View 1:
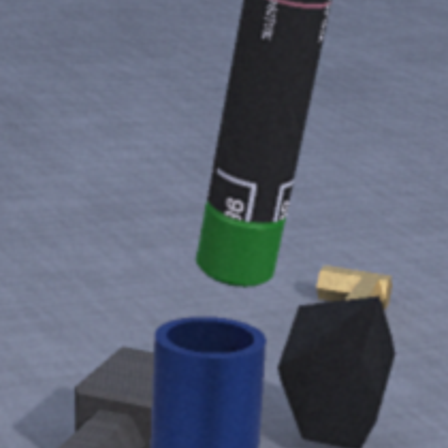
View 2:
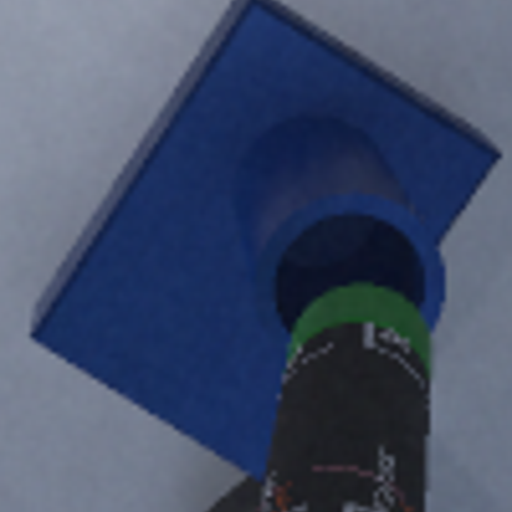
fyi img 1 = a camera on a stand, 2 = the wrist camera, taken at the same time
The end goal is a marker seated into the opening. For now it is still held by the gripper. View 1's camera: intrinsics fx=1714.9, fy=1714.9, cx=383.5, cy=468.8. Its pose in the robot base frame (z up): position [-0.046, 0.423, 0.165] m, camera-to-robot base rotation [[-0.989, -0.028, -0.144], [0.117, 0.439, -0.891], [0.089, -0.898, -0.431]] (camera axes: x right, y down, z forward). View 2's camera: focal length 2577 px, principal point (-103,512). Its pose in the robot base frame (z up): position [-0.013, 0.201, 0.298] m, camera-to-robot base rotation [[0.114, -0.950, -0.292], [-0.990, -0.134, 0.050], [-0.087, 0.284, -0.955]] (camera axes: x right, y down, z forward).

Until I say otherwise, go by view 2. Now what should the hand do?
Swing the marker's back end 7° right and 6° toward the top of the picture, pivoting on its leading end. Shift the marker 3 mm toward the top of the picture. Then slide it straight in.
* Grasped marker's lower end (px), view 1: (233,271)
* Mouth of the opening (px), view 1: (210,336)
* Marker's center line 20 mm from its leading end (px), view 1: (258,149)
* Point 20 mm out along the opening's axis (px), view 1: (216,211)
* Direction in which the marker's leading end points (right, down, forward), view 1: [-0.22, 0.84, 0.50]
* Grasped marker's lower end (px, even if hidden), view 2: (361,347)
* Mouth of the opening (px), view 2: (349,287)
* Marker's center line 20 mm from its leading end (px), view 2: (351,429)
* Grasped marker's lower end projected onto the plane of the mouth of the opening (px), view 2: (351,322)
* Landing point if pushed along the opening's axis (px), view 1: (230,335)
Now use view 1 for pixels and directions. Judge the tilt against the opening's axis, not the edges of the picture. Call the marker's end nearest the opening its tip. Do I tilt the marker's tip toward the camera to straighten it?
Yes.
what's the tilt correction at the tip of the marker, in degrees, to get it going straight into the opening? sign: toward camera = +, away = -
+6°
